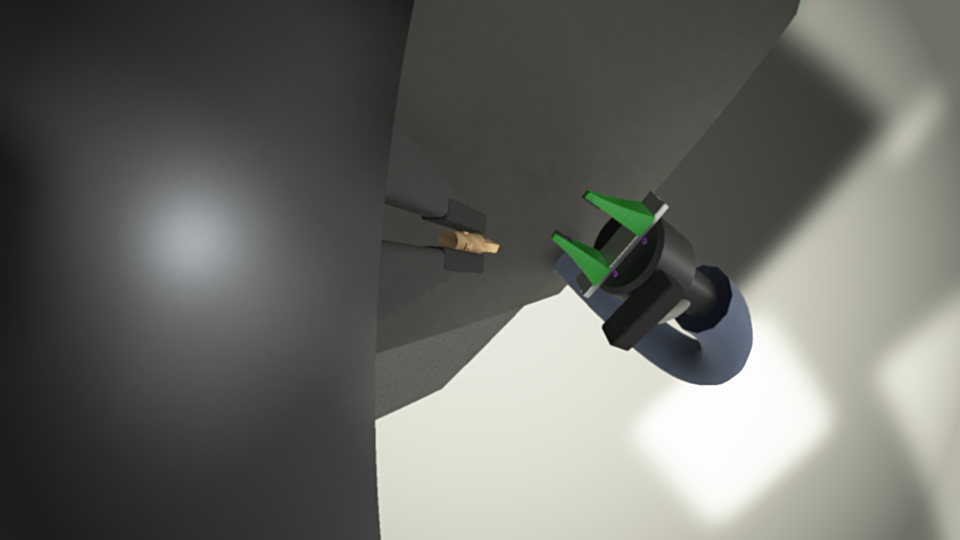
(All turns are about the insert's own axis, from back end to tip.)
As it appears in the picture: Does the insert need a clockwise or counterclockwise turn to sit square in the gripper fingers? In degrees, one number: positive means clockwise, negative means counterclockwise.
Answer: -22.8
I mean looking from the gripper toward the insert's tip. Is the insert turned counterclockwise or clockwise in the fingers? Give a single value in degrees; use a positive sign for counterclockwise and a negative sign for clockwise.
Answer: -22.8
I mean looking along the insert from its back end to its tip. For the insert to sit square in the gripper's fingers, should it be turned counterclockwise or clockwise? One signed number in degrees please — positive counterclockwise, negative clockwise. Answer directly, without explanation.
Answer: 22.8
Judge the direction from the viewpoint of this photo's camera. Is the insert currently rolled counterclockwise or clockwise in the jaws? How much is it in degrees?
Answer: 22.8° clockwise
